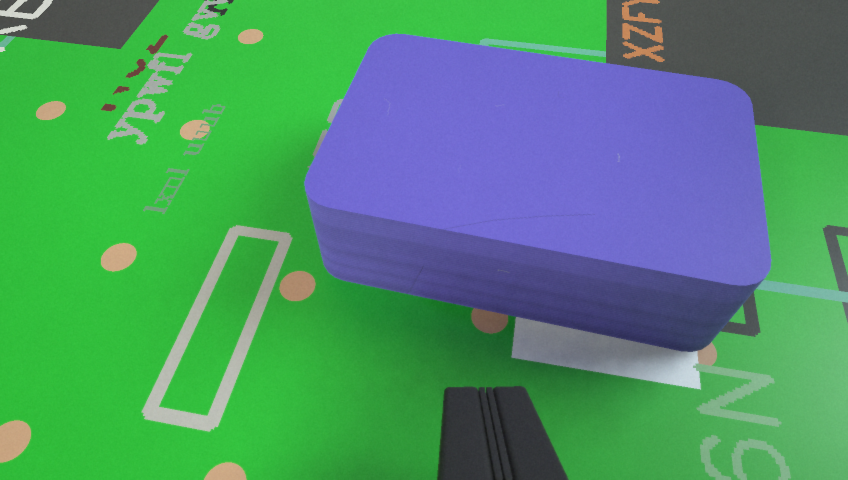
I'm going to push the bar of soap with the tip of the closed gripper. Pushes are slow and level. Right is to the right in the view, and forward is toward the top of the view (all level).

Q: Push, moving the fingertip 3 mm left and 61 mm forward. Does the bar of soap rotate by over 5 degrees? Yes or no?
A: Yes
